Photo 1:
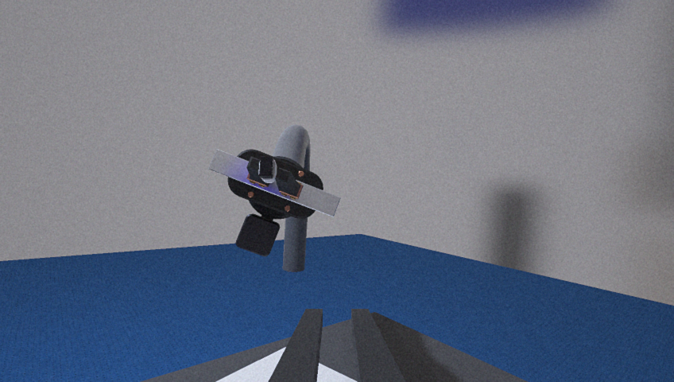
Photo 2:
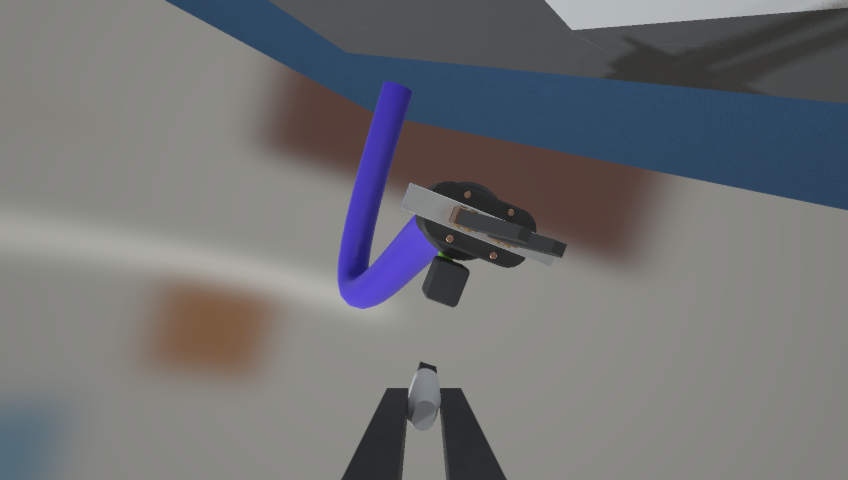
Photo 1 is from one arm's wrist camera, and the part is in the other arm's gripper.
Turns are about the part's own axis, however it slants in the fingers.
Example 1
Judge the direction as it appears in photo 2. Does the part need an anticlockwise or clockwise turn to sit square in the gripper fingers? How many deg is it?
18° anticlockwise
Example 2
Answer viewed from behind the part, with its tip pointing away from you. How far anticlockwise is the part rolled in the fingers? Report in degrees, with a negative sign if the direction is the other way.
-18
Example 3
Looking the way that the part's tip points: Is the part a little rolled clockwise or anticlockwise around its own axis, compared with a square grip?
clockwise
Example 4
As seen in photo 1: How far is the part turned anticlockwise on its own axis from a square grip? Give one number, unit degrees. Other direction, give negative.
18
